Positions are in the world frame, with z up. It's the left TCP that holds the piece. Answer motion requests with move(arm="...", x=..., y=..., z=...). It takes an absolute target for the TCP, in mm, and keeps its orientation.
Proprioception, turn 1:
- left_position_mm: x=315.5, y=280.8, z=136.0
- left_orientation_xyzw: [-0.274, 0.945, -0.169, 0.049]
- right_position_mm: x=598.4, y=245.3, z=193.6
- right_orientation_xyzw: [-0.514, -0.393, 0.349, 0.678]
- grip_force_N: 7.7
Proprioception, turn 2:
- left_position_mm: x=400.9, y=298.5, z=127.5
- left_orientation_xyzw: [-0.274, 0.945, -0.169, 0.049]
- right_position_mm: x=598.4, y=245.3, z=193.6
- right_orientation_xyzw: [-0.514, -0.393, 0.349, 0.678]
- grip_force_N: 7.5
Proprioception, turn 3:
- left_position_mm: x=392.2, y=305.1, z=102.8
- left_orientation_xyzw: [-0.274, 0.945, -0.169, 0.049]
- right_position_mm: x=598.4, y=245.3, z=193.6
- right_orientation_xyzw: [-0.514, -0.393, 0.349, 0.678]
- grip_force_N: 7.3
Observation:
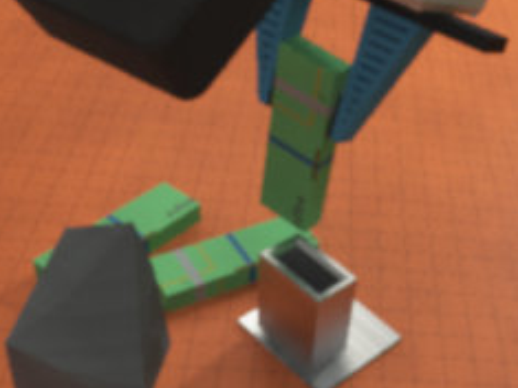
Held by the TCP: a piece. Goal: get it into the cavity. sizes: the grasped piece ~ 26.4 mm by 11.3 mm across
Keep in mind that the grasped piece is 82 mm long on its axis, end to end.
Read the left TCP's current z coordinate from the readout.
102.8 mm
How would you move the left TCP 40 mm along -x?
move(arm="left", x=352.2, y=305.1, z=102.8)
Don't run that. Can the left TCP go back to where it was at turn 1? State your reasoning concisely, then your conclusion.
Now at x=392.2, y=305.1, z=102.8
Move by x=-76.7, y=-24.3, z=33.2
x: 392.2 - 76.7 = 315.5
y: 305.1 - 24.3 = 280.8
z: 102.8 + 33.2 = 136.0
Answer: move(arm="left", x=315.5, y=280.8, z=136.0)
